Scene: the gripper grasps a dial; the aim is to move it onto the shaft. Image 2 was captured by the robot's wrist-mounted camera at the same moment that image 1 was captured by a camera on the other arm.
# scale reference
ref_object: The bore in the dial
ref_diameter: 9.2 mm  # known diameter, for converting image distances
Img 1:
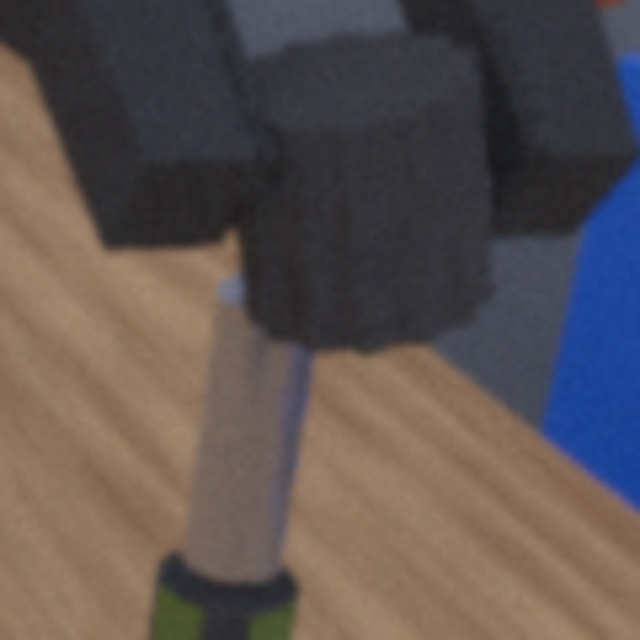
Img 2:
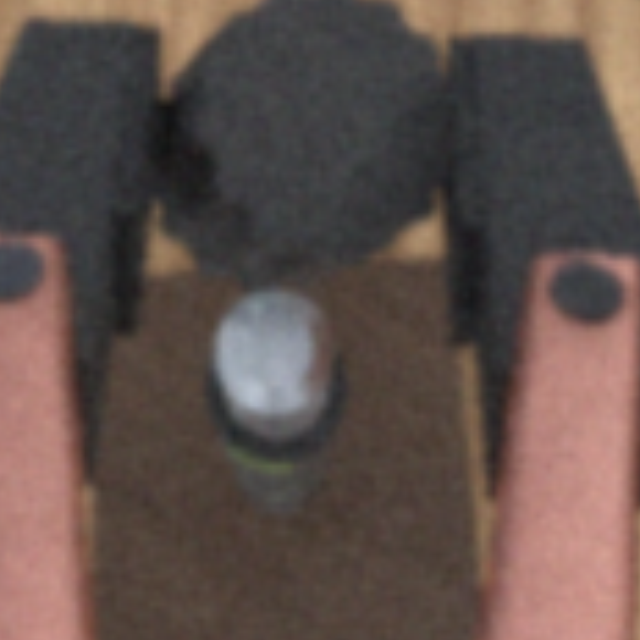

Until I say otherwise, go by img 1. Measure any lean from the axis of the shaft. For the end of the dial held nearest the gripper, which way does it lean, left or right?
left
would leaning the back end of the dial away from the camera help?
yes
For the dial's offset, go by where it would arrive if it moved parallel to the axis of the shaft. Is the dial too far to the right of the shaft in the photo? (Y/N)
Y
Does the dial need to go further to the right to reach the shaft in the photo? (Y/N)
N
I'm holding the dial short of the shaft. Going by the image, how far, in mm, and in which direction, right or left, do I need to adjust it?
7.7 mm, left
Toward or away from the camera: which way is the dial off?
Toward the camera
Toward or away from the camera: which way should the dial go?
Away from the camera
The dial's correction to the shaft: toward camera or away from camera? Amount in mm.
Away from camera, 10.5 mm.
